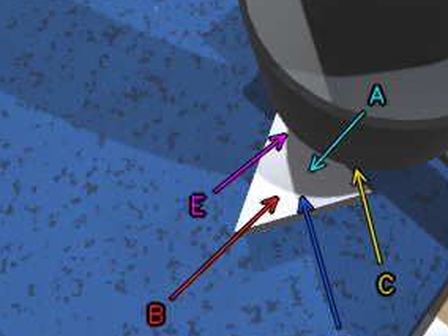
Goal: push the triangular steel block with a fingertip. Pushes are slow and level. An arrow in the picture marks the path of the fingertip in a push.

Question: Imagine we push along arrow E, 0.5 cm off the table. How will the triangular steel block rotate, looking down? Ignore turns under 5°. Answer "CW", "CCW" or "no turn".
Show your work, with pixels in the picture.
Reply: The push goes from (214, 191) to (284, 135).
In the picture, it goes mostly right.
The center of mass is at (297, 179).
The push's line passes above the center of mass.
Pushing right, above the center of mass, turns it clockwise.
Answer: CW
